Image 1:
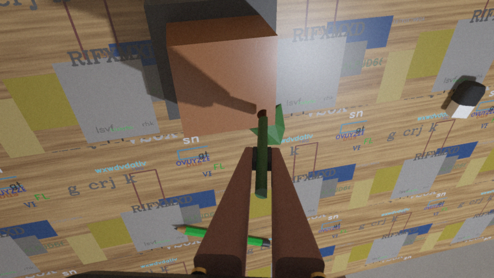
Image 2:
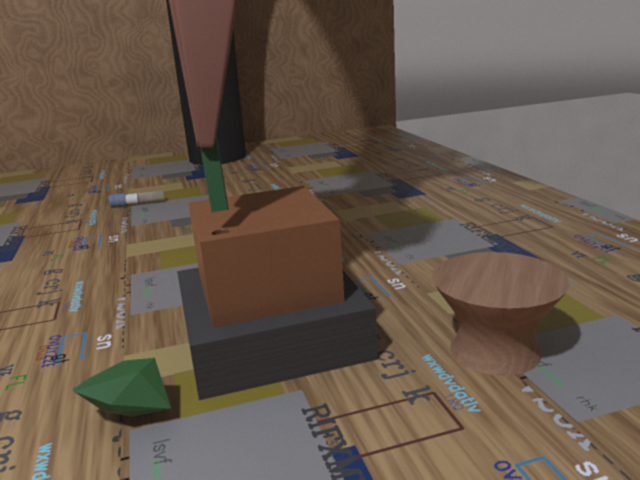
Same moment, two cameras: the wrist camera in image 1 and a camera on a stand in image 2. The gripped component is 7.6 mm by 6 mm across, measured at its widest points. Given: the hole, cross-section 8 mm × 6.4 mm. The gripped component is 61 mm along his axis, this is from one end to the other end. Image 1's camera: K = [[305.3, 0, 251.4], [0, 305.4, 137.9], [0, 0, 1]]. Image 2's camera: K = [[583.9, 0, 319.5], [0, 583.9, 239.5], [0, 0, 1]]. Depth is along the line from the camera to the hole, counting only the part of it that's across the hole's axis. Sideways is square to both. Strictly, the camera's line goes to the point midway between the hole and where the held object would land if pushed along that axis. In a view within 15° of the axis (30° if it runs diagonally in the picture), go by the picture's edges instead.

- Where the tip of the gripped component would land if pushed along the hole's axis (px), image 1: (260, 113)
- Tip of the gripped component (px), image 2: (220, 211)
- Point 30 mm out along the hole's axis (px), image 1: (275, 141)
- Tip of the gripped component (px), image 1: (264, 121)
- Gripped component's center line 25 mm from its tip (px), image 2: (210, 153)
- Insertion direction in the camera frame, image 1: [-0.22, -0.60, 0.77]

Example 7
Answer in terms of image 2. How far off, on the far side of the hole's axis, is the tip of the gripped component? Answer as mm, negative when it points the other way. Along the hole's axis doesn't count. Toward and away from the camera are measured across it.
1.6
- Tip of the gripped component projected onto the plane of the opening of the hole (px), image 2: (222, 230)

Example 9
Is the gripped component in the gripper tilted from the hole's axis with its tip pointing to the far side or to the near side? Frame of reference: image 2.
Near side

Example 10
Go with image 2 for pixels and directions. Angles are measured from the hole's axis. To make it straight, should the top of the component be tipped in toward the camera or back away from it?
It should be tipped 15 degrees in toward the camera.
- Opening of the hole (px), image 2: (220, 232)

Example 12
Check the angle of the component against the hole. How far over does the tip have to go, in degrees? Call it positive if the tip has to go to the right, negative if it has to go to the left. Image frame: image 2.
-2°

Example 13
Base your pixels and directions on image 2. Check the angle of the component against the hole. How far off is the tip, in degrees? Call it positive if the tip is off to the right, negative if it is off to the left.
+2°
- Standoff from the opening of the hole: 9.1 mm
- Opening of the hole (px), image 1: (262, 114)
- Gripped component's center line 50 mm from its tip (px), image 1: (263, 177)
